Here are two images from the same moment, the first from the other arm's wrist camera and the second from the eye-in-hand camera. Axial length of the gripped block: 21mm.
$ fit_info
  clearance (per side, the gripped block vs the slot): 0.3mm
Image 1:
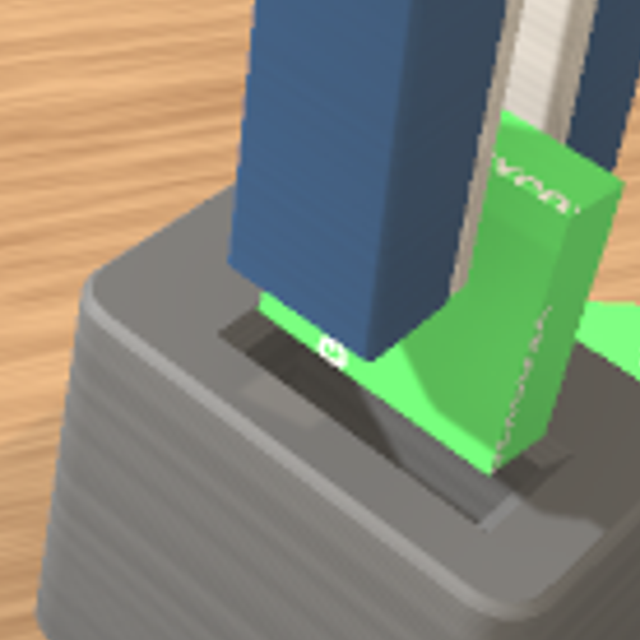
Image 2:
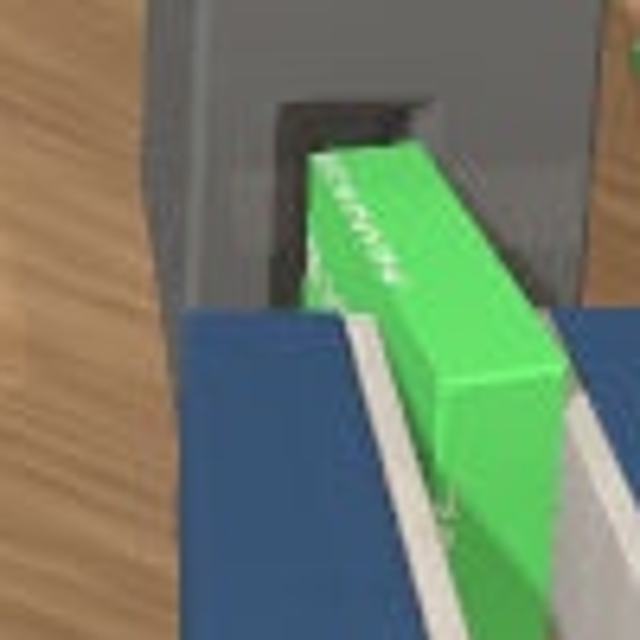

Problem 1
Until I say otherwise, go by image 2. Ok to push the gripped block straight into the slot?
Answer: No. Swing the gripped block's tail end 7° to the left and 3° nearer to the camera, pivoting on its leading end. Then push it straight in.
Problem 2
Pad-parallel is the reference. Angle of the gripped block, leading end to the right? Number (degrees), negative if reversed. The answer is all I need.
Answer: -9
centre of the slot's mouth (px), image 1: (392, 392)
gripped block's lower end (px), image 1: (397, 374)
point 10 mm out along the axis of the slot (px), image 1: (416, 281)
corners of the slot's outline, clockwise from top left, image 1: (245, 336), (312, 288), (545, 450), (481, 507)
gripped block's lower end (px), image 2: (355, 290)
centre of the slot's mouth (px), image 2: (352, 270)
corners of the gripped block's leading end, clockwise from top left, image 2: (310, 150), (417, 140), (399, 423), (295, 437)
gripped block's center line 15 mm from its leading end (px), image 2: (447, 462)
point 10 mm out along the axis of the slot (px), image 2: (387, 375)
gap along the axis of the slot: 2 mm
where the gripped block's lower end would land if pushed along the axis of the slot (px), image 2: (350, 272)
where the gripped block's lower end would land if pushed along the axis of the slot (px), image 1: (393, 394)
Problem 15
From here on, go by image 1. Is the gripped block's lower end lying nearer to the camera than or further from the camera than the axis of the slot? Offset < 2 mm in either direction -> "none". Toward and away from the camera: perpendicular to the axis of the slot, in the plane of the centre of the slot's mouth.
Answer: none
